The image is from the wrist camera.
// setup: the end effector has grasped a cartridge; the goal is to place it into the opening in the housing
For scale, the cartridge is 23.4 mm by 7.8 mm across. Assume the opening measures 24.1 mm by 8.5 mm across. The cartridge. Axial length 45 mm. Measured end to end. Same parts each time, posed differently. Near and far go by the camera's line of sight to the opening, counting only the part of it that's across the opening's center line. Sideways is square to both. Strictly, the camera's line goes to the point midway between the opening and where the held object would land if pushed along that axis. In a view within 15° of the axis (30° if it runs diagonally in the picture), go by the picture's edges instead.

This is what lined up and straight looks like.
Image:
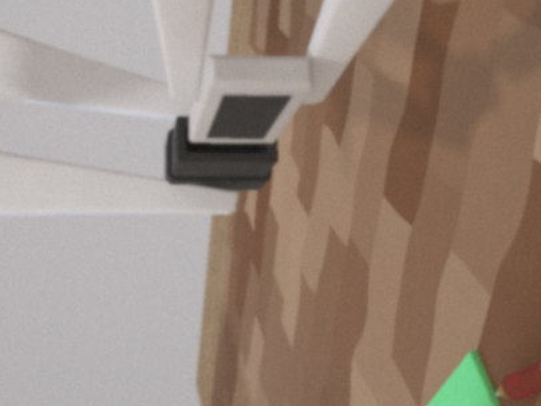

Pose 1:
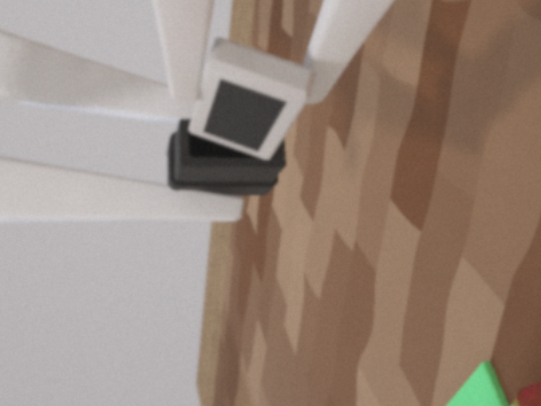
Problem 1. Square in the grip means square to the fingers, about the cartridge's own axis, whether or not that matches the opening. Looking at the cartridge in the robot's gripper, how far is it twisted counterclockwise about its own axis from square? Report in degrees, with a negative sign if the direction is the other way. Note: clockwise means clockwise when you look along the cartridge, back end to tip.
-20.1
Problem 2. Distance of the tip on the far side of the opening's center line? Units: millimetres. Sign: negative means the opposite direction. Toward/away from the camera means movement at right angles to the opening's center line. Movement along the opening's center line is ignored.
1.7
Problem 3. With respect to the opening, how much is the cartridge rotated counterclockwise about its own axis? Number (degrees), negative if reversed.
-20.1
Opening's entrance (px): [232, 142]
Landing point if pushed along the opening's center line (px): [231, 135]
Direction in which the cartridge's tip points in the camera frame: [-0.07, 0.43, 0.90]

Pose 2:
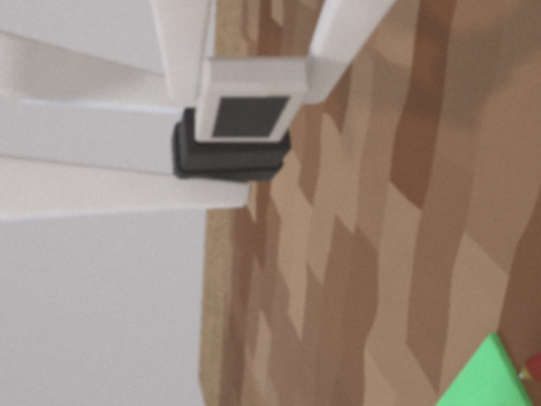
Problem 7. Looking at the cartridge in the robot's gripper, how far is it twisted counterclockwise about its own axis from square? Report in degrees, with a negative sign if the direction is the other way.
0.0
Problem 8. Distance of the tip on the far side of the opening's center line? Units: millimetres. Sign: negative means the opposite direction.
-0.3
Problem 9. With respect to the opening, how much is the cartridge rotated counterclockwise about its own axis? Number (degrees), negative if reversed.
-2.9
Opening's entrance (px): [237, 128]
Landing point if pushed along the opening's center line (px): [237, 129]
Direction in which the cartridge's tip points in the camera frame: [-0.01, 0.36, 0.93]

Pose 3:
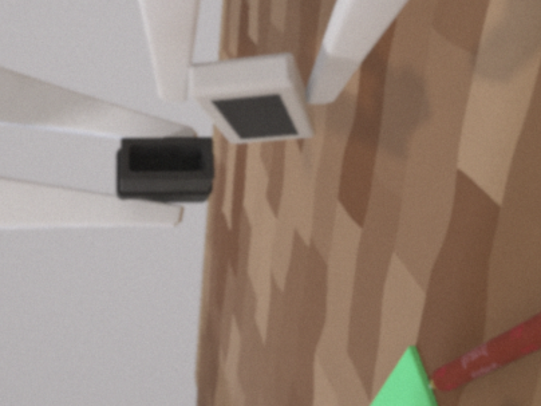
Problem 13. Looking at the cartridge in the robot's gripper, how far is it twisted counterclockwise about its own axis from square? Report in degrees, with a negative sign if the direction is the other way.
0.1
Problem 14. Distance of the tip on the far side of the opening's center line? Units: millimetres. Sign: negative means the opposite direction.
12.7
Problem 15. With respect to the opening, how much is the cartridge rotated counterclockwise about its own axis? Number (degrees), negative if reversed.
-1.2
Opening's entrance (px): [167, 157]
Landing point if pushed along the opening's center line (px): [253, 155]
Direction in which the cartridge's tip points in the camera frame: [0.29, 0.35, 0.89]

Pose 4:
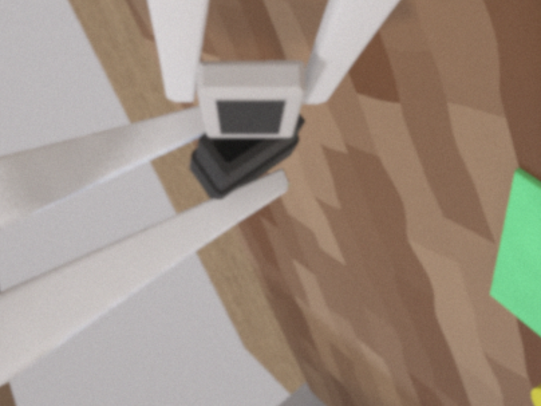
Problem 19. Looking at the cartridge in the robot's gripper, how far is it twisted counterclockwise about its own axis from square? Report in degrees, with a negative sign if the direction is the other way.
-1.6
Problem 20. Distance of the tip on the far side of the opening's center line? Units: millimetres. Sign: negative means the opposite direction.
-1.8
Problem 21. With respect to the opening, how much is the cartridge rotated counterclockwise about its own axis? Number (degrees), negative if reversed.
-35.9
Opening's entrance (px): [252, 129]
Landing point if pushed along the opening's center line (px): [246, 133]
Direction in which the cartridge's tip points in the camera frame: [0.10, 0.31, 0.94]

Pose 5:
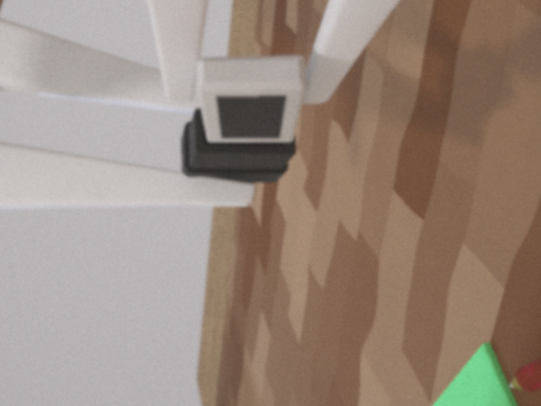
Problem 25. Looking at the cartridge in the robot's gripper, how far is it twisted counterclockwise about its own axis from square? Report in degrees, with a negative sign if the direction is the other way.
-1.4
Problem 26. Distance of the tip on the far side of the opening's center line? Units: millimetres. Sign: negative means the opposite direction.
-1.9
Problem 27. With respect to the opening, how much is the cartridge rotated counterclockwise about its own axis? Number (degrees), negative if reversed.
-1.5
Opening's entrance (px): [245, 130]
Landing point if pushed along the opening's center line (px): [245, 137]
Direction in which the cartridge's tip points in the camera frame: [0.10, 0.37, 0.92]

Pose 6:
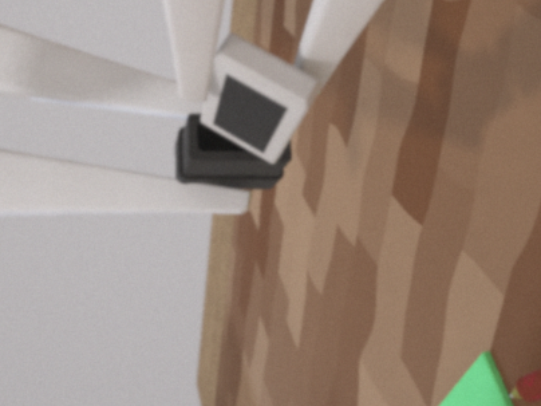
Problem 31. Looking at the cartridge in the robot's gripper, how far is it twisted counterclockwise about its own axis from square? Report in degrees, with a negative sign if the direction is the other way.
-31.8
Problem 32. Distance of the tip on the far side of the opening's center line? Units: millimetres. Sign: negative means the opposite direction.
-0.3
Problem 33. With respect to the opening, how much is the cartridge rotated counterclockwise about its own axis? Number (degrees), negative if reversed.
-31.8
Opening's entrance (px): [239, 136]
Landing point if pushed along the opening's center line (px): [239, 137]
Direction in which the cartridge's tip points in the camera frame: [-0.03, 0.40, 0.92]

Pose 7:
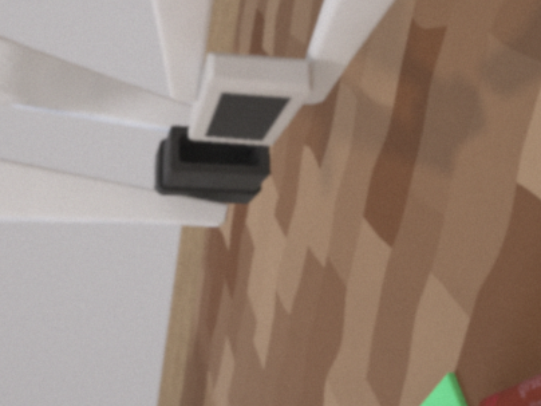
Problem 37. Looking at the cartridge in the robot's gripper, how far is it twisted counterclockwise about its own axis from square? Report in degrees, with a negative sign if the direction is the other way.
-3.8
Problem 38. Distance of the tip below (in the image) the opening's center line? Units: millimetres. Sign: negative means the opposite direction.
-2.6
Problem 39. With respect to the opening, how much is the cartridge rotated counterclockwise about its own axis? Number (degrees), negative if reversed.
-2.2
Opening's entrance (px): [220, 150]
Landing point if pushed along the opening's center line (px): [224, 141]
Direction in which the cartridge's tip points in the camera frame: [-0.06, 0.38, 0.92]
